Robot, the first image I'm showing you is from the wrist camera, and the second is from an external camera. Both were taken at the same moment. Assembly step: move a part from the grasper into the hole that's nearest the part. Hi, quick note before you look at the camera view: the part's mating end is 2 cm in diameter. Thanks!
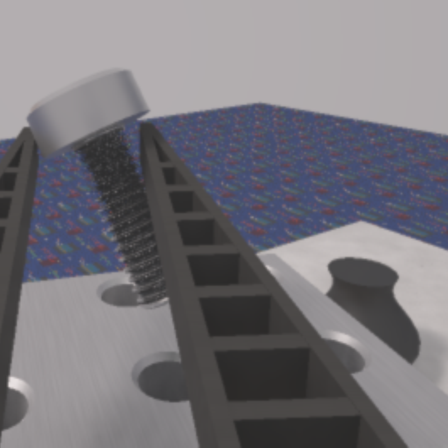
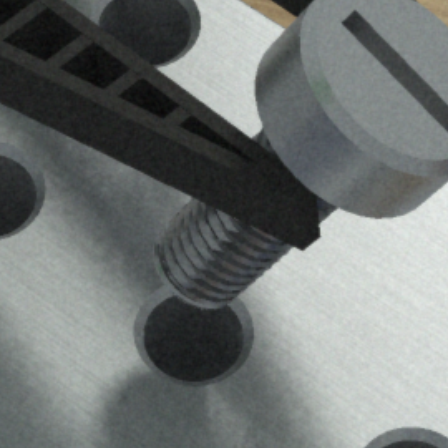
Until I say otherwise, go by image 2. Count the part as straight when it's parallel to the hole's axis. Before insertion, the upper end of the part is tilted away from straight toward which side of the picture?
Right

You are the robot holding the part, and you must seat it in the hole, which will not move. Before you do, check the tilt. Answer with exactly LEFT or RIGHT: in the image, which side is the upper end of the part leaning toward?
RIGHT

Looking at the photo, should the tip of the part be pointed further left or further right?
It should be pointed further right.

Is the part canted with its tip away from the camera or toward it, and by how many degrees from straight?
Tip toward the camera, 6°

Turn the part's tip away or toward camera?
away

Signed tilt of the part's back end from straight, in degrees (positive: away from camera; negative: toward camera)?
+6°

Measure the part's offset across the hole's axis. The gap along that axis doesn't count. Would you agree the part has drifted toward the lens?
No

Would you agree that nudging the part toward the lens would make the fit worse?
No

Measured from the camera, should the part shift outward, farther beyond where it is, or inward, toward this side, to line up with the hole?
Inward

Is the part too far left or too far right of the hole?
left

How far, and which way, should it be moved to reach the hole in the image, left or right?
0.8 mm right

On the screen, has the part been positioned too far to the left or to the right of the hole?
It has been positioned too far to the left.
